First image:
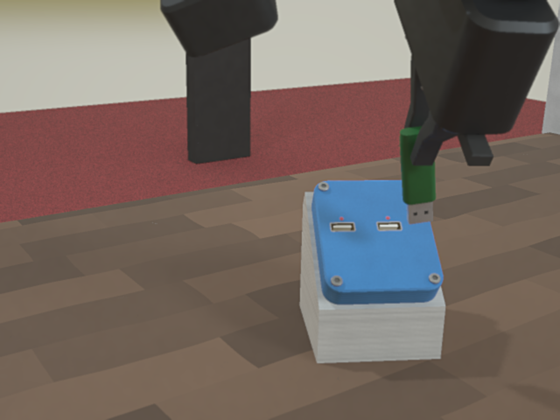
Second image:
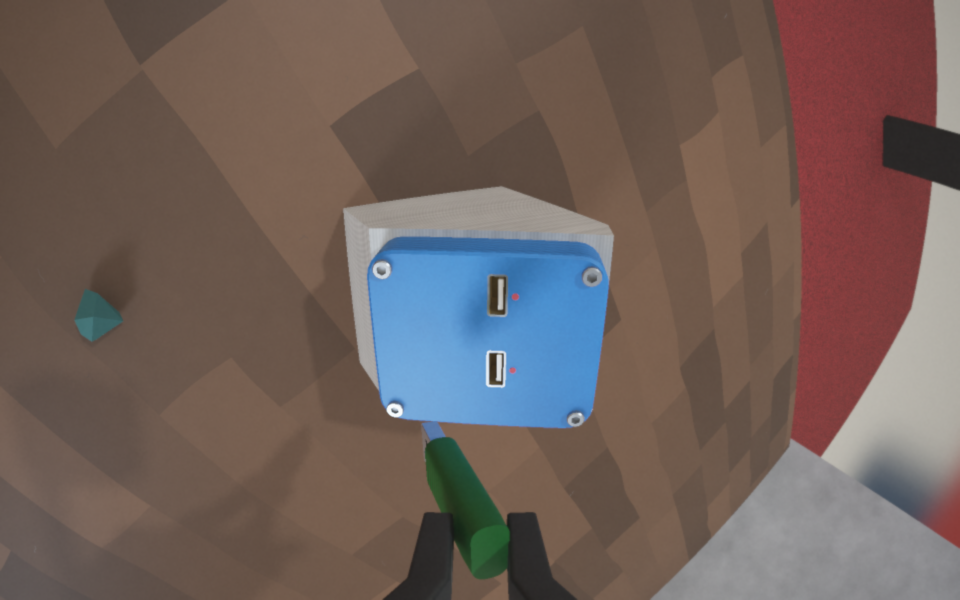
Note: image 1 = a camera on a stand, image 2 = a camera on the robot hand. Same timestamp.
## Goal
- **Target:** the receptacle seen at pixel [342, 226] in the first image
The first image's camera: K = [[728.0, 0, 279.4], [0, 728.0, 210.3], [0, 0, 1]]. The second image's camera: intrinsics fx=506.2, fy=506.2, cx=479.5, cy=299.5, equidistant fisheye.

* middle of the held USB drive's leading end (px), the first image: (420, 220)
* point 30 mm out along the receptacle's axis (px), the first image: (351, 192)
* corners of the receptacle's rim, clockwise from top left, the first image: (330, 223), (353, 223), (354, 230), (331, 230)
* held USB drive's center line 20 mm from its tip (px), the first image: (418, 185)
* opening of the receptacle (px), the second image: (497, 295)
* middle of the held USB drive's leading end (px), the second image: (430, 440)
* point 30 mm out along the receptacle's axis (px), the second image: (490, 347)
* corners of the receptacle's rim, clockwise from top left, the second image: (489, 276), (506, 276), (505, 315), (489, 314)
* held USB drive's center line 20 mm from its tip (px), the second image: (450, 478)
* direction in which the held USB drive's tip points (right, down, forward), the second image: [-0.33, -0.24, 0.91]
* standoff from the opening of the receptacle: 27.5 mm
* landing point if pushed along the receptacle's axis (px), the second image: (444, 385)
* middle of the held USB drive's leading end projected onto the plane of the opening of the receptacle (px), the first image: (407, 251)
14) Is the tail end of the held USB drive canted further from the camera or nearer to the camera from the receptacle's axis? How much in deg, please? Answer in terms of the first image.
19 degrees further
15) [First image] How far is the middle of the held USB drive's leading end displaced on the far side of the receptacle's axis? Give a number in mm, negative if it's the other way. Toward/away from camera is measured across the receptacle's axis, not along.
-2.5
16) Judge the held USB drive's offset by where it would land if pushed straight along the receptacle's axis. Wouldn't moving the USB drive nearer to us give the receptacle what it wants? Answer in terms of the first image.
No
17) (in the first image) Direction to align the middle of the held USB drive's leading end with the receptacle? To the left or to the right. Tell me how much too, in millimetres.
36.3 mm left
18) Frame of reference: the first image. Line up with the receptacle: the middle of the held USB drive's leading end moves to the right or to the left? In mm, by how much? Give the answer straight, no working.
36.3 mm left
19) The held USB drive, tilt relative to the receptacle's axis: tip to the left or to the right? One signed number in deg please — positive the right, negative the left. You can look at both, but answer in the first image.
18
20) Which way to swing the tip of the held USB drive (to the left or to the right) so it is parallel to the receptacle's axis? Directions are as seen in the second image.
right
